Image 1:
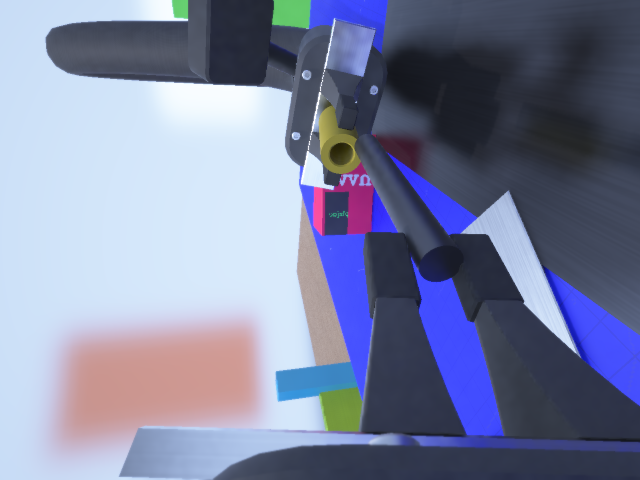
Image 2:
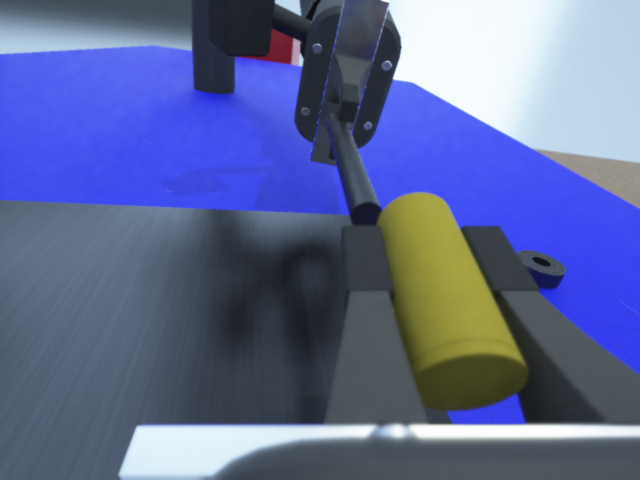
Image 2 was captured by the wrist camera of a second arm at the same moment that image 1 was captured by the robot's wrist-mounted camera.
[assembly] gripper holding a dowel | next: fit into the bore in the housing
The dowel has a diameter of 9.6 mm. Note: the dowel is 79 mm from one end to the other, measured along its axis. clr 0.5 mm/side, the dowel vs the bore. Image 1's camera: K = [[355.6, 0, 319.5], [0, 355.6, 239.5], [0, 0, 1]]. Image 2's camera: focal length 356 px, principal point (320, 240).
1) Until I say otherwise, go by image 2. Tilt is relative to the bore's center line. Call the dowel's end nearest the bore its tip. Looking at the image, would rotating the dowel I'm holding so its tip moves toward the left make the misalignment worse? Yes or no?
No

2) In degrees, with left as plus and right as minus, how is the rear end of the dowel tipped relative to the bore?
+5°

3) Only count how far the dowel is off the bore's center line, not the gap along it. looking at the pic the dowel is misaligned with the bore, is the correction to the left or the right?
to the right

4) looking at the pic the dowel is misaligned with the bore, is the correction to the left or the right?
to the right

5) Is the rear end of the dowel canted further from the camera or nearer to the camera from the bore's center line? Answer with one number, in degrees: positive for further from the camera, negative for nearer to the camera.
1

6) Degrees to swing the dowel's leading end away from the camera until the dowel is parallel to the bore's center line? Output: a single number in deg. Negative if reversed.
1

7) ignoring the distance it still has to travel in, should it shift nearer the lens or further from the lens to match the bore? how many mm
nearer the lens, 3 mm

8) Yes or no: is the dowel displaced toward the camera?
No
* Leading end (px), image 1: (366, 145)
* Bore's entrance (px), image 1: (341, 154)
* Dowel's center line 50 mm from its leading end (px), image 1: (401, 202)
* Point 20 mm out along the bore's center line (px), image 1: (345, 174)
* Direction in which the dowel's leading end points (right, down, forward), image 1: [-0.09, -0.54, 0.84]
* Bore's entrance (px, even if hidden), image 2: (413, 223)
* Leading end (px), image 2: (366, 216)
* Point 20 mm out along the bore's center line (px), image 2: (400, 182)
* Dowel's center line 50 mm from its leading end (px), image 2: (344, 147)
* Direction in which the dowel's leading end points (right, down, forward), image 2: [0.08, 0.61, -0.79]
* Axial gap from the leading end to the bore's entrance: 12 mm
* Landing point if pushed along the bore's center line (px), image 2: (371, 242)
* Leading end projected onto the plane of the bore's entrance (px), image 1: (362, 135)

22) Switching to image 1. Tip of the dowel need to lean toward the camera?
Yes

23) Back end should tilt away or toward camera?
away

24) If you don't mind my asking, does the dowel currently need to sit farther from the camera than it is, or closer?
farther
